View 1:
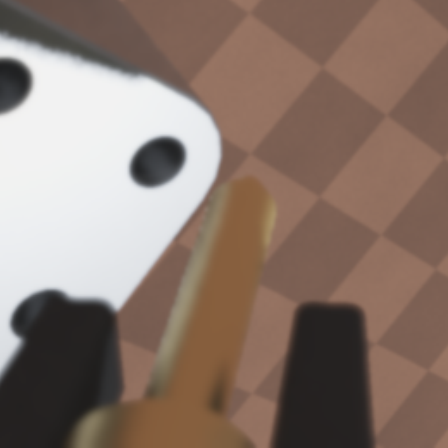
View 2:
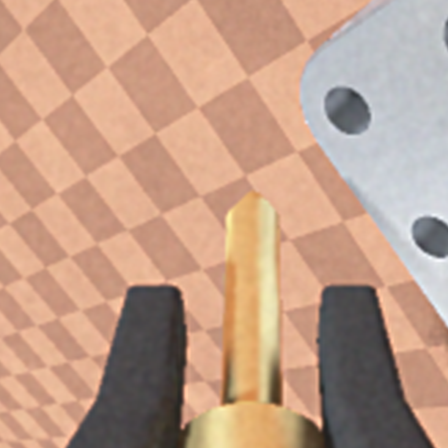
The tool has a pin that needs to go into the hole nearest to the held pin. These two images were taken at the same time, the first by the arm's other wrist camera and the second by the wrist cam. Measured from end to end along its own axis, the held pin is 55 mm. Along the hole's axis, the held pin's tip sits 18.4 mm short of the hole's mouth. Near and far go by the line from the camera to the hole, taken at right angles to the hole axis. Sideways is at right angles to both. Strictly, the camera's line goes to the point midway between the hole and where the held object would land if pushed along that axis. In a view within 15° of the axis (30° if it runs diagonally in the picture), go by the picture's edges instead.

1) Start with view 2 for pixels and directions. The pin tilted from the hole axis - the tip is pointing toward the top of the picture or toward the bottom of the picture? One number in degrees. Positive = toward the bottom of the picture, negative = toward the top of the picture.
-28.7

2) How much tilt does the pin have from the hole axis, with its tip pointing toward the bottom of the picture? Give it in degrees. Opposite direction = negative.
-28.7

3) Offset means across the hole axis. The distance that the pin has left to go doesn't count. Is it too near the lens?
No

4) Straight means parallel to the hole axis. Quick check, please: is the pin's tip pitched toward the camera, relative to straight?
No

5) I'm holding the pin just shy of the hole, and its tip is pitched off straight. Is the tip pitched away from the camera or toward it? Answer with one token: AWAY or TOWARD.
AWAY
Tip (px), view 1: (249, 185)
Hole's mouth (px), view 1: (158, 162)
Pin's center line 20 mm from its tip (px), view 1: (215, 301)
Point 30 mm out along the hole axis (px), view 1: (254, 302)
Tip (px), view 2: (253, 198)
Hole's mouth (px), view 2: (347, 111)
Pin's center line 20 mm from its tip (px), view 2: (252, 302)
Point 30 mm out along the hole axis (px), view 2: (234, 223)
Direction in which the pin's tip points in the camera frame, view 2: [0.00, -0.80, 0.60]
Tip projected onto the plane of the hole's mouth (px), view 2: (317, 134)
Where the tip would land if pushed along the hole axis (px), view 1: (190, 110)

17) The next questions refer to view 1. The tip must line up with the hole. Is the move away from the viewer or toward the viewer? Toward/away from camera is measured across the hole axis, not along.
Away

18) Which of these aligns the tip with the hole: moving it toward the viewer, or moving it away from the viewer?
Away

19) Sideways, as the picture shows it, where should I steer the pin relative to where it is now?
Further left

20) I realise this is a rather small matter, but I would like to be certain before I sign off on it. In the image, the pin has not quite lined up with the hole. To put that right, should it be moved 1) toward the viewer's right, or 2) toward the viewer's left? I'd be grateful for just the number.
2
